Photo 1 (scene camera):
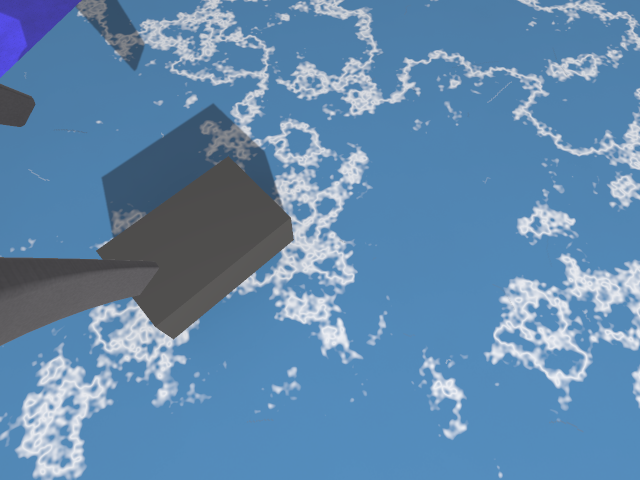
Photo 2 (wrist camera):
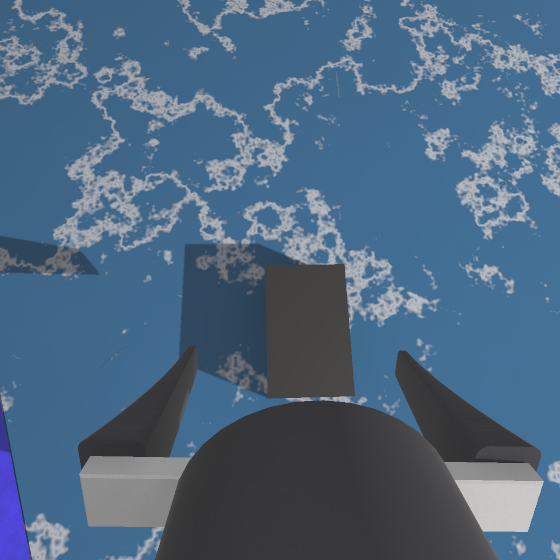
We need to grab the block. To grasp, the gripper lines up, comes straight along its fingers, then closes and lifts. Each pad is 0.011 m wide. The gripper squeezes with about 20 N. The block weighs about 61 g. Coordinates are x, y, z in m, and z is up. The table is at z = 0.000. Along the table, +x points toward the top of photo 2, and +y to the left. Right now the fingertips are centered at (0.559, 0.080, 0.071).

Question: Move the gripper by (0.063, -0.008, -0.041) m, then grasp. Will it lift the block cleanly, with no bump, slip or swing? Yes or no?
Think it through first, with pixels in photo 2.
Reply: Open fingertips: (233, 244) and (374, 248)
Their height above the table: 0.030 m
Way in: clear.
Between the pads: nothing. They close 0.006 m to the side of it.
Answer: No

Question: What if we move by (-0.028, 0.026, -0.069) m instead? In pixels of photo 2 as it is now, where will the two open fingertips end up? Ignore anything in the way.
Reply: (169, 424) and (311, 426)

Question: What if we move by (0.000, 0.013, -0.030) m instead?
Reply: (179, 364) and (345, 367)

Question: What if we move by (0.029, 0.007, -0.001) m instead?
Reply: (183, 283) and (370, 288)

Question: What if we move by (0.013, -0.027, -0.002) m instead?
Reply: (269, 326) and (459, 330)

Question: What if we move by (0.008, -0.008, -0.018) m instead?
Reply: (224, 342) and (399, 346)

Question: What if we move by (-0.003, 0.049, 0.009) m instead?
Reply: (47, 363) and (265, 368)

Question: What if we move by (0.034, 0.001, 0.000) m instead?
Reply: (200, 270) and (386, 275)
